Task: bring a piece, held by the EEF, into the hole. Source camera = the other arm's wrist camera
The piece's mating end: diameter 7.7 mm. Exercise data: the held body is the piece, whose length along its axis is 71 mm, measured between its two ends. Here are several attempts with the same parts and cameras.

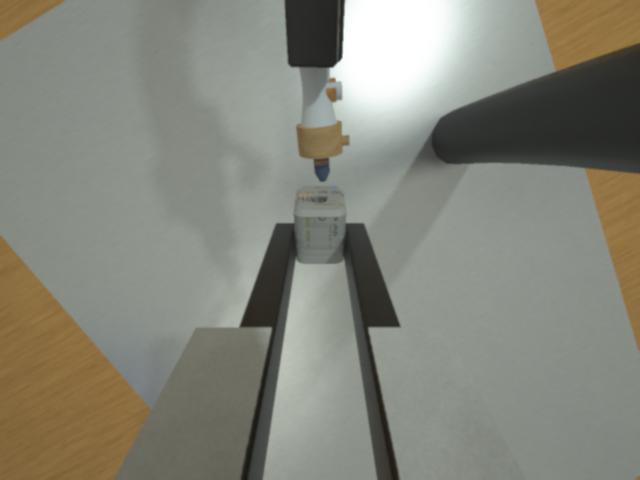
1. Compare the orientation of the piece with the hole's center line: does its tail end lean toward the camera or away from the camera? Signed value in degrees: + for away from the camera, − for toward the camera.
4
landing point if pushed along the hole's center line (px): (322, 189)

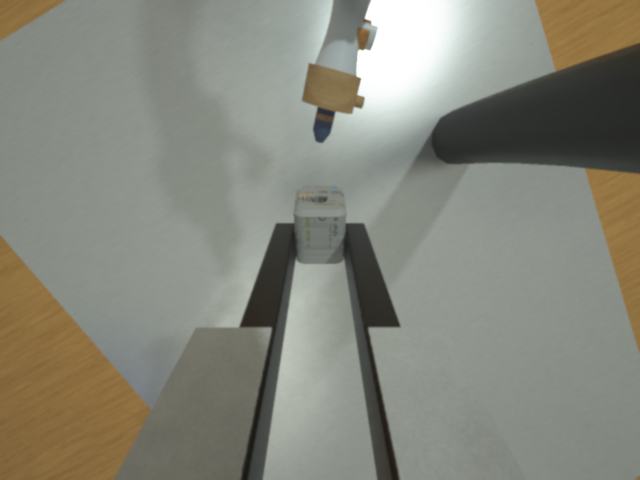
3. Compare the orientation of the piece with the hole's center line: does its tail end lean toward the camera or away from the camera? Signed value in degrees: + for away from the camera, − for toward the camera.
6
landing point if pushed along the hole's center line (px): (319, 199)
